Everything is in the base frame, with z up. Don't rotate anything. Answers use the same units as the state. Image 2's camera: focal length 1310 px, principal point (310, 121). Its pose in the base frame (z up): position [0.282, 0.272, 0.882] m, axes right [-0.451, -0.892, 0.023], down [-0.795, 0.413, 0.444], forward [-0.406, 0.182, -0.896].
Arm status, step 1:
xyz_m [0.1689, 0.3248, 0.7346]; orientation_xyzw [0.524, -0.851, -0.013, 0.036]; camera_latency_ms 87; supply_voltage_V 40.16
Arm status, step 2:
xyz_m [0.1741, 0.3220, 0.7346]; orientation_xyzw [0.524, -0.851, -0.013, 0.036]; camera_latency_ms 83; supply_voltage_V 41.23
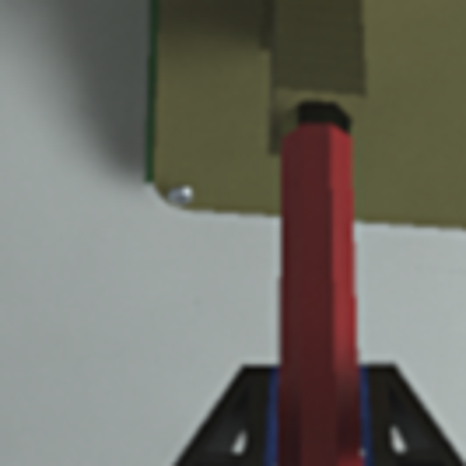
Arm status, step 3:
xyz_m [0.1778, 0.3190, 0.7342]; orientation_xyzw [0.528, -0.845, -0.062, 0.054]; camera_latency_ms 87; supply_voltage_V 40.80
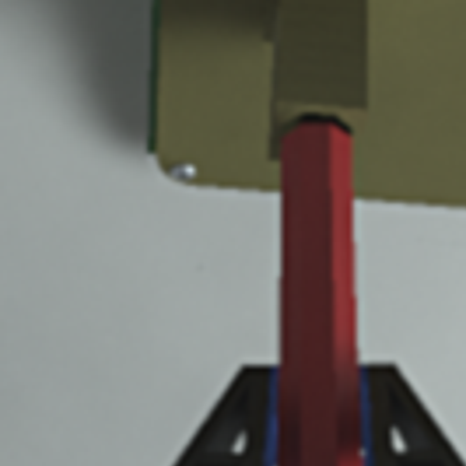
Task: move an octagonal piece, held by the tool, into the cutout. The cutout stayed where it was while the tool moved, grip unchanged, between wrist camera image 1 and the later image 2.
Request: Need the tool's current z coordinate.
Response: 0.7342 m

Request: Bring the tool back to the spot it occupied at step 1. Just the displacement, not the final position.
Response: [-0.0089, 0.0058, 0.0004]
